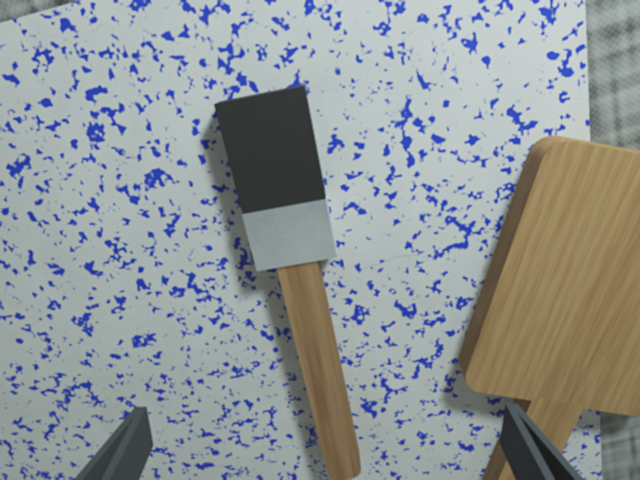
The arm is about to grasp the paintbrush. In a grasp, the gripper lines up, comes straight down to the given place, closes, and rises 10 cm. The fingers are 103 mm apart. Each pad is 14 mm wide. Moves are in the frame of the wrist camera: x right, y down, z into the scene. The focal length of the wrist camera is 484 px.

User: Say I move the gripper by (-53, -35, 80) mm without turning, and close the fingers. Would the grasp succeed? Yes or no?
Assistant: No

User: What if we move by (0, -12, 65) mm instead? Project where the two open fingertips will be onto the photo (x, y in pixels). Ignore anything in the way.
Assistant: (203, 340) and (444, 338)

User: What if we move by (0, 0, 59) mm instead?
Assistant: (199, 371) and (448, 369)

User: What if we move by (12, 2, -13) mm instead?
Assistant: (176, 453) and (565, 450)

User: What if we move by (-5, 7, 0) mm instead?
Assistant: (132, 450) and (484, 448)

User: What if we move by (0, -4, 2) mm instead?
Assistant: (152, 410) and (500, 407)

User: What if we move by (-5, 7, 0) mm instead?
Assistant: (133, 450) and (485, 448)

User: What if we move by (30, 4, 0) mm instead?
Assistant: (251, 439) and (604, 437)
